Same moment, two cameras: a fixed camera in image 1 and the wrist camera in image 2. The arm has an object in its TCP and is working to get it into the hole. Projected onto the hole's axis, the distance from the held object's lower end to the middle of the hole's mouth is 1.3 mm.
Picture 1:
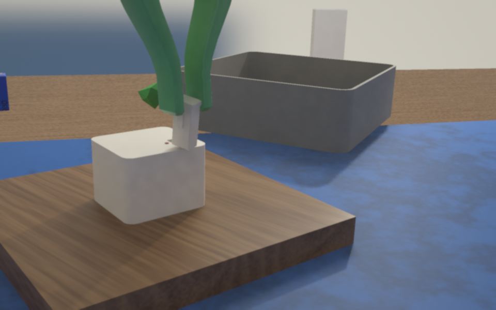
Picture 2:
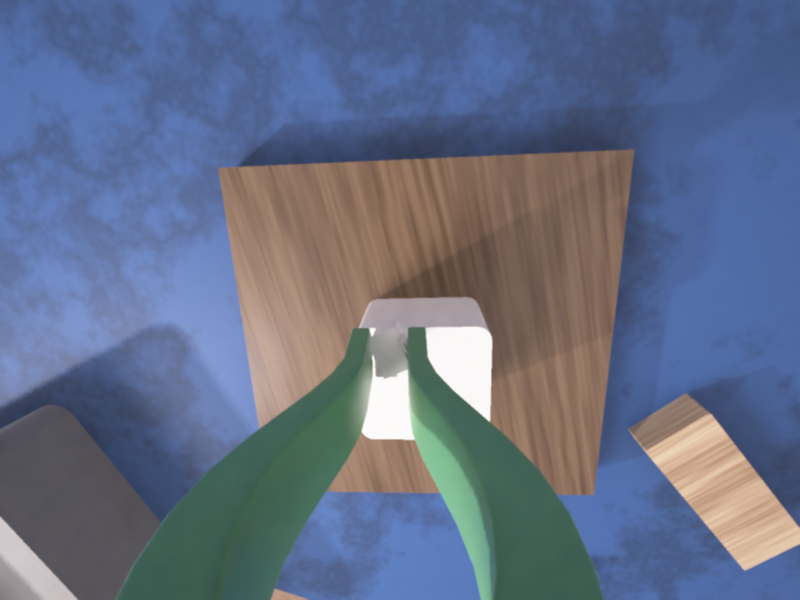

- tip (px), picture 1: (184, 145)
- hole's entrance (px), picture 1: (178, 141)
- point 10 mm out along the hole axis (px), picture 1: (178, 122)
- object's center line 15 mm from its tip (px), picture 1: (186, 117)
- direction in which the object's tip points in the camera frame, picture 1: [-0.12, 0.88, 0.45]
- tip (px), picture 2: (392, 335)
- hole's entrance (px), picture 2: (385, 363)
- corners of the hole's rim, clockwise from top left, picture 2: (373, 348), (396, 348), (397, 377), (375, 377)
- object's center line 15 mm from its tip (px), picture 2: (390, 346)
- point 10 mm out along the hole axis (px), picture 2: (382, 377)
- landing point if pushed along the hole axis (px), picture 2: (393, 334)
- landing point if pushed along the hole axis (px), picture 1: (184, 147)
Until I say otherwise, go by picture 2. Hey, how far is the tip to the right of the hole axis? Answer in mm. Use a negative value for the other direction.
0.5
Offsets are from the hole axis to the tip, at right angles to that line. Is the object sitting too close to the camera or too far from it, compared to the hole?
Too close
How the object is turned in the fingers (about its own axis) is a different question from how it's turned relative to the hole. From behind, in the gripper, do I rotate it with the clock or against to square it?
with
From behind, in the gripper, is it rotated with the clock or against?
against
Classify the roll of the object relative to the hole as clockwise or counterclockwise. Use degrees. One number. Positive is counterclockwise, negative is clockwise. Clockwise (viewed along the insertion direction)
22
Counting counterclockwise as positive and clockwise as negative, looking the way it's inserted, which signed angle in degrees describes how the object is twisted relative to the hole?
22°
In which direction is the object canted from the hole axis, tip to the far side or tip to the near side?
far side
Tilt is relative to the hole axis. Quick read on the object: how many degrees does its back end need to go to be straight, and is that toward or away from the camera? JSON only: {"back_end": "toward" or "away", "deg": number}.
{"back_end": "away", "deg": 11}
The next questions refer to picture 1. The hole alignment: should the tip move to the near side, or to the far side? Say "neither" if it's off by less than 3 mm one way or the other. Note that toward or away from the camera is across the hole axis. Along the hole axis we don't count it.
far side
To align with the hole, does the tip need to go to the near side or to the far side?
far side
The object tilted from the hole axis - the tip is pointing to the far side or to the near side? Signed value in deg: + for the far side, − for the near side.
10
